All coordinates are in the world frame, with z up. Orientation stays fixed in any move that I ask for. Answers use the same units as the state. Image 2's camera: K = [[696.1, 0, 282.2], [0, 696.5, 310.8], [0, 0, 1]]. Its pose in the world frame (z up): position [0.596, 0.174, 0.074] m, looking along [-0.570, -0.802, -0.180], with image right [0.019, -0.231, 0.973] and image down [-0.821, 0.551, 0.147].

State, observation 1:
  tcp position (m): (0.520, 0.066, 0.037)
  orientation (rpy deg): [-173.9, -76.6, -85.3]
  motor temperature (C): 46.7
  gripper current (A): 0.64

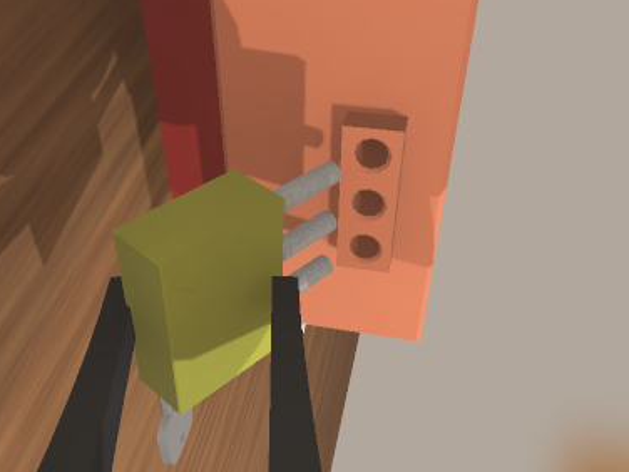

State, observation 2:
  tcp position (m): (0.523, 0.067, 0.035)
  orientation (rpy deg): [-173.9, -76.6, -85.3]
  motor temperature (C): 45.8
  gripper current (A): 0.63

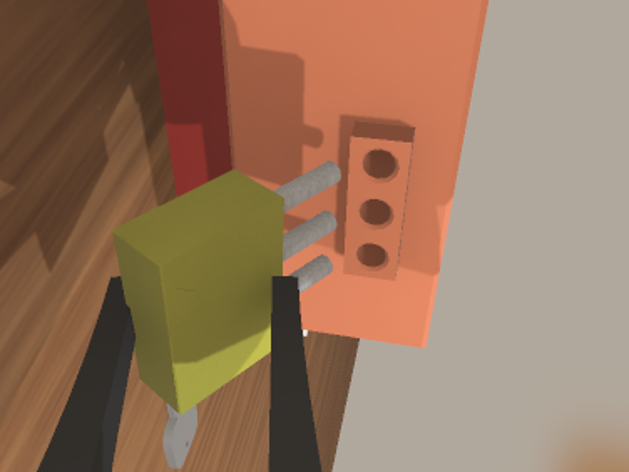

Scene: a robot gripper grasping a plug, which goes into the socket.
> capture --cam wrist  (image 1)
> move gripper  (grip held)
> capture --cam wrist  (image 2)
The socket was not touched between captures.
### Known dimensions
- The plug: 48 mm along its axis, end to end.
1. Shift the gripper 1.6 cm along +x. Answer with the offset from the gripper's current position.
(0.016, 0.000, 0.000)

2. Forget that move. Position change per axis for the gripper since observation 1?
(0.003, 0.001, -0.002)

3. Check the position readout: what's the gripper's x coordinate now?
0.523
